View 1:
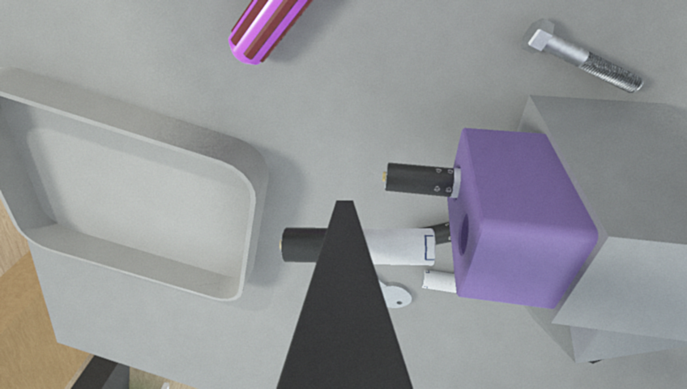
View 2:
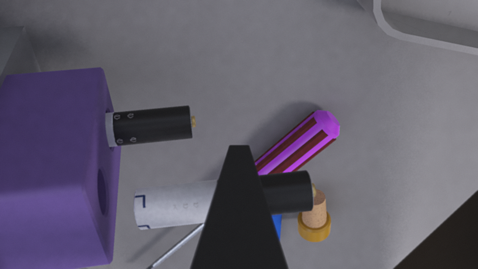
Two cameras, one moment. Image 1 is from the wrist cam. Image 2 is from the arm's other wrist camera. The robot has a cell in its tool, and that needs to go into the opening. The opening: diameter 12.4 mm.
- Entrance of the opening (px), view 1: (463, 233)
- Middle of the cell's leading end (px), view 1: (433, 246)
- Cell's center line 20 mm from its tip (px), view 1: (364, 245)
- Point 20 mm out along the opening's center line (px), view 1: (396, 226)
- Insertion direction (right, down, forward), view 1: [0.99, 0.10, -0.12]
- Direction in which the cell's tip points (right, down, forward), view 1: [0.99, 0.00, -0.11]
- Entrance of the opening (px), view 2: (103, 191)
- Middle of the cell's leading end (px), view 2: (138, 208)
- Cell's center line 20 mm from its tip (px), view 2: (216, 200)
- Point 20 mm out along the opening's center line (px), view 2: (179, 182)
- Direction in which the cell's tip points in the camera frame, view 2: [-0.99, 0.11, -0.02]
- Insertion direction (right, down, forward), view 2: [-0.99, 0.10, -0.12]
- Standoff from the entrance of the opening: 9.2 mm
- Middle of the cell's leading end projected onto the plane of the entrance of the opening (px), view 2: (101, 213)
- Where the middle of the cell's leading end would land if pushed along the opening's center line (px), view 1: (465, 250)

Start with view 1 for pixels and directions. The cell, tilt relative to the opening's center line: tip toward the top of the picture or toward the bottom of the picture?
Up

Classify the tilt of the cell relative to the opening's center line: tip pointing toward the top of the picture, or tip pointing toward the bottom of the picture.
Up

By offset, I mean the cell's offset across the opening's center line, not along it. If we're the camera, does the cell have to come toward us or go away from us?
away from us

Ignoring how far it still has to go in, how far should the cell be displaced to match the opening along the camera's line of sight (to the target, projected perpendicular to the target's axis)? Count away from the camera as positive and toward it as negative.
+5.2 mm
